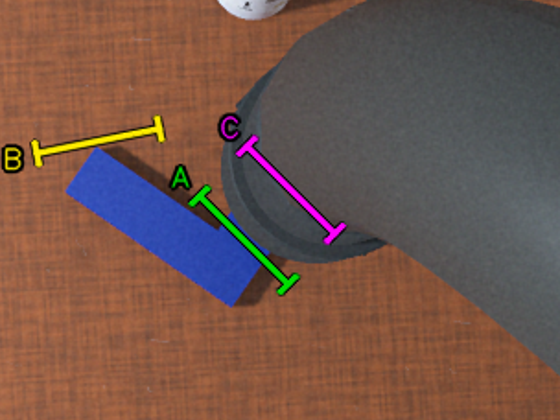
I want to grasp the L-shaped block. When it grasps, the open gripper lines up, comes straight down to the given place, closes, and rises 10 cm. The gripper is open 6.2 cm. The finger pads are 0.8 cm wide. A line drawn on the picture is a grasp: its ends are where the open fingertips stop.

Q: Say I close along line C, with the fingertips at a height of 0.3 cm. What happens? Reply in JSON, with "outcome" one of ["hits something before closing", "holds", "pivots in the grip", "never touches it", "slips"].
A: {"outcome": "holds"}
